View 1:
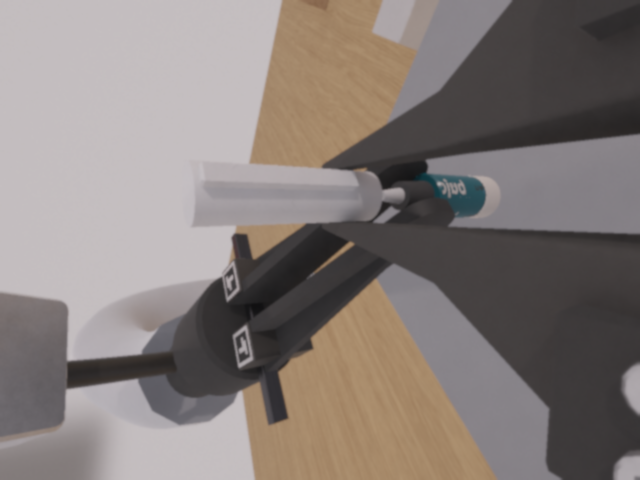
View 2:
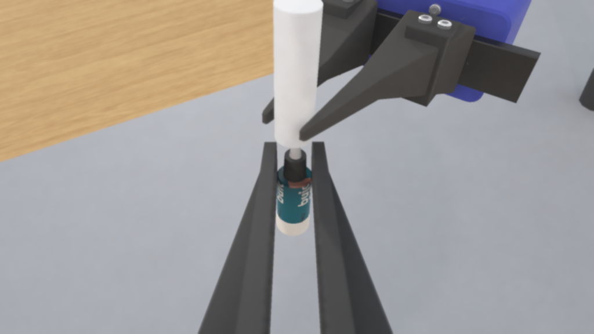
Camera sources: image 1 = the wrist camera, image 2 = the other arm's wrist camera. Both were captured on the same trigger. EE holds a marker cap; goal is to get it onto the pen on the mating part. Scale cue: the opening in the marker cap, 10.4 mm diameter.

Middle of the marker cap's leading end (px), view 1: (366, 196)
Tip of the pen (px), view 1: (381, 195)
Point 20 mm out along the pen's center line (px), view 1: (322, 194)
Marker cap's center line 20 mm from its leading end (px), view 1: (305, 195)
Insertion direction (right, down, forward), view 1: [0.84, -0.06, 0.53]
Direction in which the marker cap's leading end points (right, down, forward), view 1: [0.84, -0.06, 0.53]
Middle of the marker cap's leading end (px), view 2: (293, 136)
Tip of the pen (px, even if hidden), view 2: (296, 141)
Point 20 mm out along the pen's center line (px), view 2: (297, 96)
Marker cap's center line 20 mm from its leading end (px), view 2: (295, 88)
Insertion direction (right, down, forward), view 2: [-0.03, 0.73, 0.68]
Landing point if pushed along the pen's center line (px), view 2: (293, 144)
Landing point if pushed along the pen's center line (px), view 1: (376, 196)

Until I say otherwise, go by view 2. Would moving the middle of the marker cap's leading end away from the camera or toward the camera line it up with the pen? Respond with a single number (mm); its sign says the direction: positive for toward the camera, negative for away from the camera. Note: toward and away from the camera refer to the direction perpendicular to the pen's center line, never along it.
-2

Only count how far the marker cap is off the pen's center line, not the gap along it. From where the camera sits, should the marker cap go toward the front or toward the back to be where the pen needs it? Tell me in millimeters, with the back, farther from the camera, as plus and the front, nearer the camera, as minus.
+2 mm

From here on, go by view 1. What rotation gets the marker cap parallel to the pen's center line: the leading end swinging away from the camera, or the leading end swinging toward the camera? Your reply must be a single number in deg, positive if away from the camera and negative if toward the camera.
0

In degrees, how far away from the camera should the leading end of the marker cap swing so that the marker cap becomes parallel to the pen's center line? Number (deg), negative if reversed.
0
